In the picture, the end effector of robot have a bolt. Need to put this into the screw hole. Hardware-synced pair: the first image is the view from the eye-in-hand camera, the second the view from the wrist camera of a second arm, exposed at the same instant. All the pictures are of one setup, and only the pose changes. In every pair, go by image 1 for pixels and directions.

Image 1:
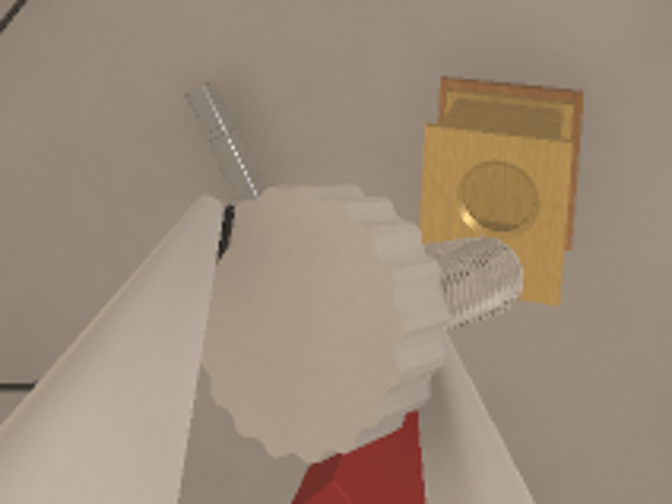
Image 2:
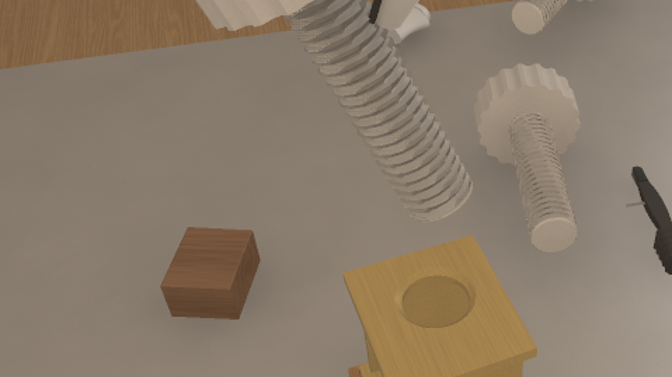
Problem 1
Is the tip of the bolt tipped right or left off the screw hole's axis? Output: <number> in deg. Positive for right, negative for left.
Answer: 22.0
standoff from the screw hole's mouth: 0.0449 m

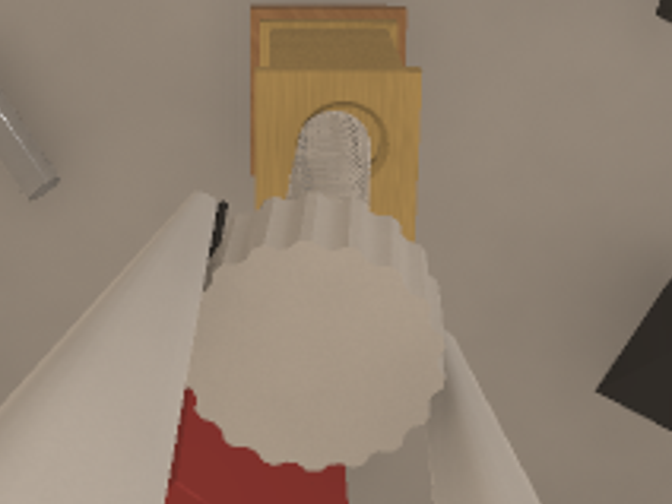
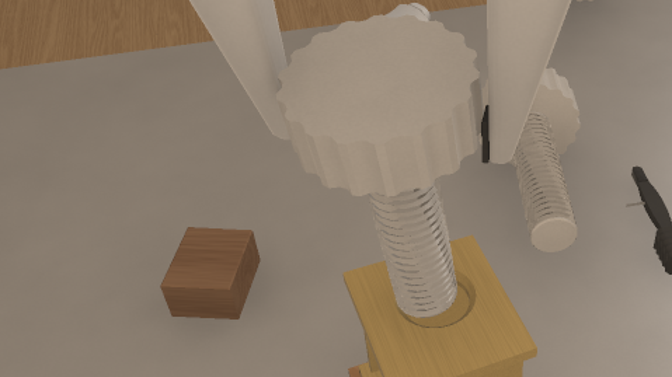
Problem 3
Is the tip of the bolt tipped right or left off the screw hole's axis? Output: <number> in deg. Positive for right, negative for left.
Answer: 6.5
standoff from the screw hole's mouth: 0.0012 m
